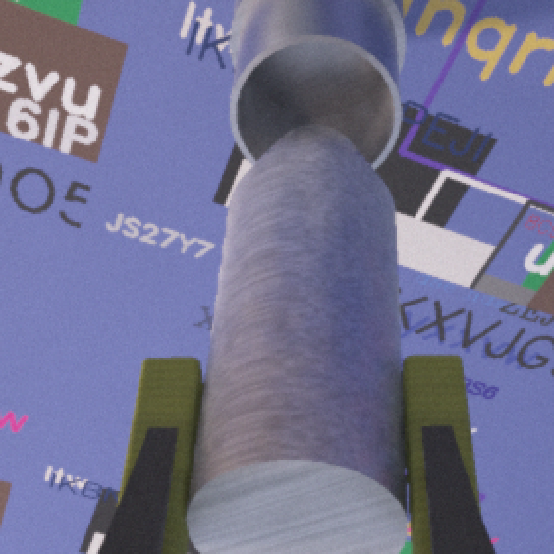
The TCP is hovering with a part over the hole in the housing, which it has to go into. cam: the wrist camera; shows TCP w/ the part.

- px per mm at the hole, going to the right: 4.9
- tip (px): [314, 161]
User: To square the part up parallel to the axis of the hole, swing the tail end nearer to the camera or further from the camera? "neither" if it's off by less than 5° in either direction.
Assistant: neither
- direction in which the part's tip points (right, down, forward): [0.04, -0.77, 0.64]
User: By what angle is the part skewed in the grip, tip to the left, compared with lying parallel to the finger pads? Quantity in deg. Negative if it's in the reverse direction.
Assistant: -1
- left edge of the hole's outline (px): [236, 115]
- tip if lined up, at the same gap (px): [314, 138]
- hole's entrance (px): [315, 118]
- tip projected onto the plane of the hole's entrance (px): [315, 141]
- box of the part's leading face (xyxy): [273, 124, 356, 197]
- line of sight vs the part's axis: 34°
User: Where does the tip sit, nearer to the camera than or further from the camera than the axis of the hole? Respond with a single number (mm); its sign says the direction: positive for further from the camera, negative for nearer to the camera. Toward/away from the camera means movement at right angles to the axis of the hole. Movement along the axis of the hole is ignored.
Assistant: 5.4
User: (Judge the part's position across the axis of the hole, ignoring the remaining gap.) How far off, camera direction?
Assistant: 5.4 mm too far from the camera.
